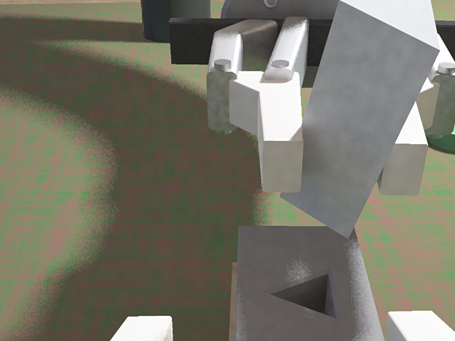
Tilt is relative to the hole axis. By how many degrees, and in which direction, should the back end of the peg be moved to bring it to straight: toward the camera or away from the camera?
19°, away from the camera

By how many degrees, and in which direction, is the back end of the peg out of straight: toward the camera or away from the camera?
19°, toward the camera

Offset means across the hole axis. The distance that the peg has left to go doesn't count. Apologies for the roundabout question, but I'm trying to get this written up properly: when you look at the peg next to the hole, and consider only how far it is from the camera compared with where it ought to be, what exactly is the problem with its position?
It's too close to the camera

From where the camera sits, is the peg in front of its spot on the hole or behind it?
in front

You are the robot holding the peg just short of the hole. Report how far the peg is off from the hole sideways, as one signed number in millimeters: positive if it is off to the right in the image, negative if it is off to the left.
+1.5 mm

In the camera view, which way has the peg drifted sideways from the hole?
To the right

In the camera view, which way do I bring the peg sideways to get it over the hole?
To the left

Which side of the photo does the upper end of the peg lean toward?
The right.

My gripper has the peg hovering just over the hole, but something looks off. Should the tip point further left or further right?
Further right.

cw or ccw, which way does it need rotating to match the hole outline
ccw

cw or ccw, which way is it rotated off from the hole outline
cw

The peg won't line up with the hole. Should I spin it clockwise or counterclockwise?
Spin it 2° counterclockwise.
